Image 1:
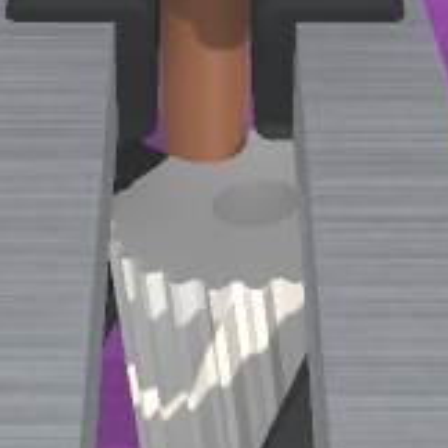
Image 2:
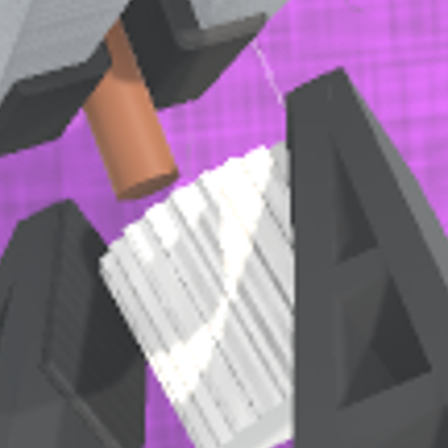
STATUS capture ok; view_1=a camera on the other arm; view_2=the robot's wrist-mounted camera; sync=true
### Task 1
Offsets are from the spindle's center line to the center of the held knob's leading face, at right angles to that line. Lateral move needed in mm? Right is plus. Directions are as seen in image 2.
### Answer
-4 mm
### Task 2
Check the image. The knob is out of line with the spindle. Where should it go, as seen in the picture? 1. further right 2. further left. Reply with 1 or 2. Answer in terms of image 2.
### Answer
2
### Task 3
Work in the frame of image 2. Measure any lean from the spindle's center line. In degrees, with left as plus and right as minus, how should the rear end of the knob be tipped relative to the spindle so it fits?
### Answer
+9°
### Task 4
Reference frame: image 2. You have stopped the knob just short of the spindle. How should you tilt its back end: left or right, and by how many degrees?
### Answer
Left, 9°
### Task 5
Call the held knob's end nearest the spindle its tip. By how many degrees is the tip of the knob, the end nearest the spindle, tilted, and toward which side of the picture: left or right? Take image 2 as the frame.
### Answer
9° to the left
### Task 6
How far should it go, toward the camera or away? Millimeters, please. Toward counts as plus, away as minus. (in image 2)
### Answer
-1 mm
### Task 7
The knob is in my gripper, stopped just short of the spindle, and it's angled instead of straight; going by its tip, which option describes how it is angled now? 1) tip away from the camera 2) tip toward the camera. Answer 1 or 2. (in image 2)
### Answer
1
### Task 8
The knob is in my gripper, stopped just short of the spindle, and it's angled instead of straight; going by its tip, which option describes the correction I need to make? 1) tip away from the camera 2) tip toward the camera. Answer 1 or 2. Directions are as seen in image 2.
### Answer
2
